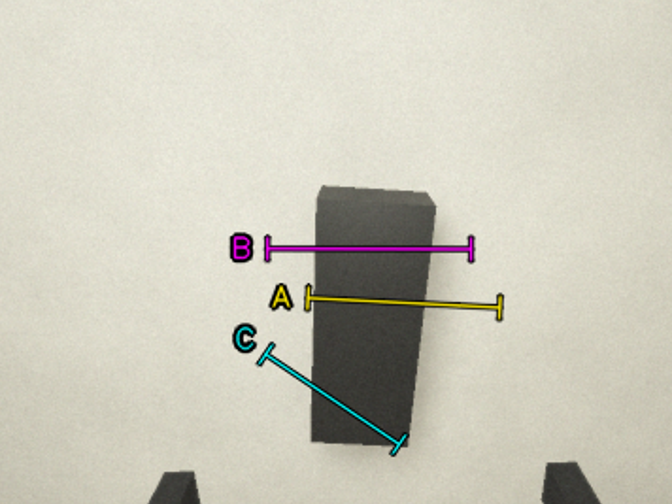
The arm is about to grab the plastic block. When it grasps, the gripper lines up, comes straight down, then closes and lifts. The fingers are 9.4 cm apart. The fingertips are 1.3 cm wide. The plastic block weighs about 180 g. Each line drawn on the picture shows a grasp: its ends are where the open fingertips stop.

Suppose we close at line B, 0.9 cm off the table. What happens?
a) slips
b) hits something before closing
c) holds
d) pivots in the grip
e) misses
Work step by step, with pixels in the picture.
Open fingertips: [267, 248] and [471, 249]
Way in: clear.
The fingers overlap it by 2.6 cm from their tips.
Width at the pads: 4.8 cm
Once gripped, the pads press on it head-on.
Weight: about 180 g
Center of mass: [366, 321], 3.3 cm horizontally from the middle of where it's gripped
The pads can hold that.
Answer: c
